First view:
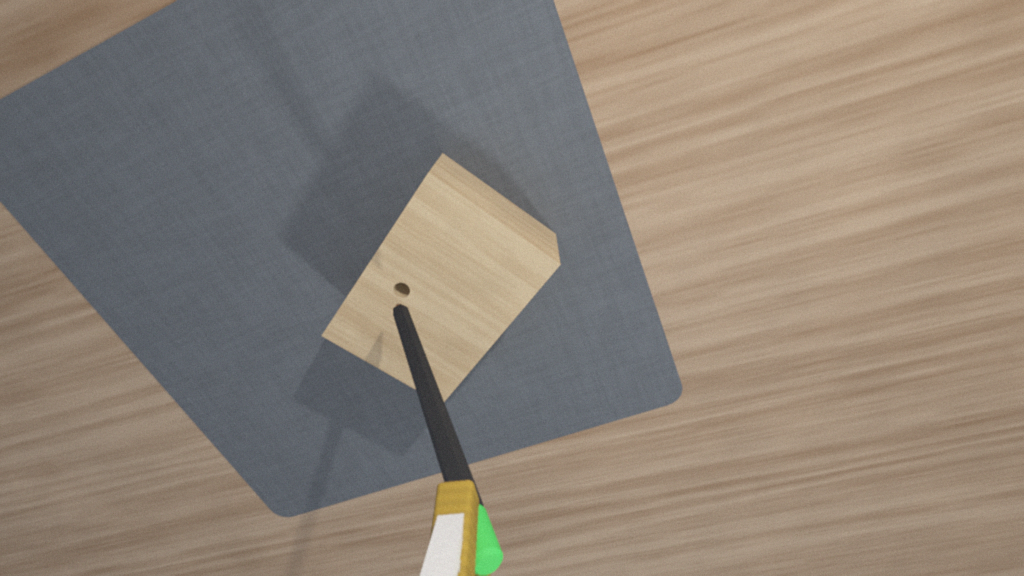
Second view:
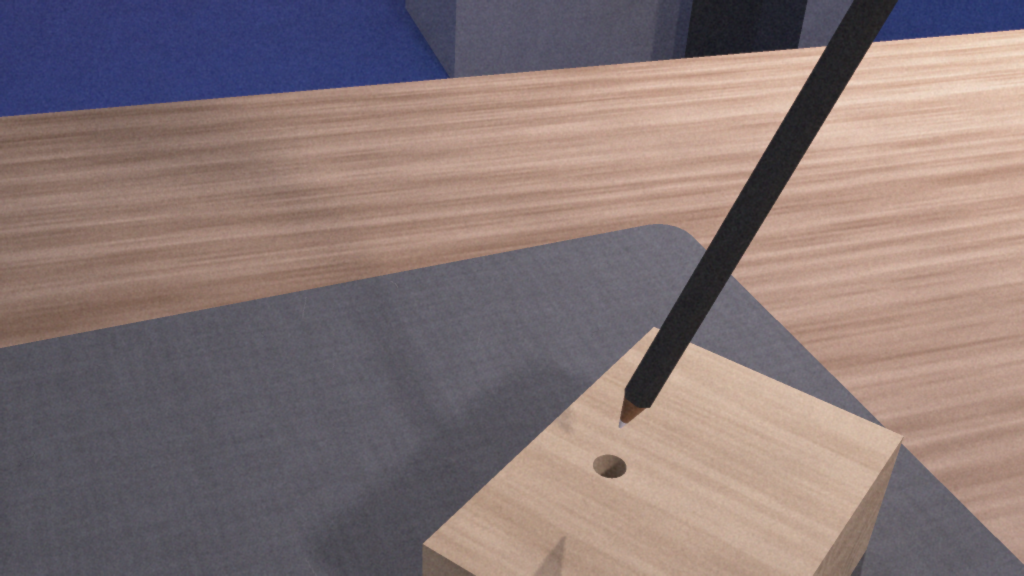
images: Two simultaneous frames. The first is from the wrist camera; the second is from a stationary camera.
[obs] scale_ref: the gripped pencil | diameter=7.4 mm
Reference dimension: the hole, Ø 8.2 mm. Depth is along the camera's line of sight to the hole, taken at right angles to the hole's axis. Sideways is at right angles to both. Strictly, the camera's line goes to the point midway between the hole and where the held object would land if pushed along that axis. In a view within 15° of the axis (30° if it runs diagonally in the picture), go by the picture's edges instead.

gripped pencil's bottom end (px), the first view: [397, 303]
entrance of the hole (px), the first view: [401, 290]
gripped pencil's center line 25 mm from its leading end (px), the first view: [405, 326]
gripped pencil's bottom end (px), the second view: [619, 427]
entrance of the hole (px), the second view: [609, 466]
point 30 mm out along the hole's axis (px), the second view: [623, 369]
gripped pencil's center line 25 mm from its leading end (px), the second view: [669, 345]
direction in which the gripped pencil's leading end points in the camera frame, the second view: [-0.40, 0.79, 0.46]
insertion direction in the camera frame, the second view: [-0.05, 0.82, 0.57]
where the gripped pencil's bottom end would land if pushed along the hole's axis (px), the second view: [614, 467]
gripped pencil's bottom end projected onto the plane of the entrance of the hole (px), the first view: [403, 291]

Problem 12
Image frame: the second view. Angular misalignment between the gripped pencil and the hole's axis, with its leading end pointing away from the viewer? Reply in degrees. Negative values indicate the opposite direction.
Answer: -8

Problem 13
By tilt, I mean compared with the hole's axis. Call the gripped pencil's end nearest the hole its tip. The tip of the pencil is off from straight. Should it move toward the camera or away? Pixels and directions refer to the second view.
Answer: away

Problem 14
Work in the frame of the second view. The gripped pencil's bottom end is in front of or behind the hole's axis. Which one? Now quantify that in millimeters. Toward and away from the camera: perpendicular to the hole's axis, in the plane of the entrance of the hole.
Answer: 0 mm

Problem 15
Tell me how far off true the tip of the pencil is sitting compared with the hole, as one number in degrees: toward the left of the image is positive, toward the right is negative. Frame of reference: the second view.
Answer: 19°

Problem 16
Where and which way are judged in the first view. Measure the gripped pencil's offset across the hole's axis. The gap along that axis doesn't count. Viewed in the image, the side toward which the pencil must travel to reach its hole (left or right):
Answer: Left

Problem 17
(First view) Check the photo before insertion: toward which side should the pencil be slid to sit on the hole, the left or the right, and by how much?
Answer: The left, 1 mm

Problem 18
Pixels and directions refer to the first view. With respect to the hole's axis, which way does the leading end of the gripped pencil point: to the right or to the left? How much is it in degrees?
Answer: left, 16°

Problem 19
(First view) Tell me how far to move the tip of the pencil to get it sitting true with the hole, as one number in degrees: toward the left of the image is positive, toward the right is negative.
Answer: -16°
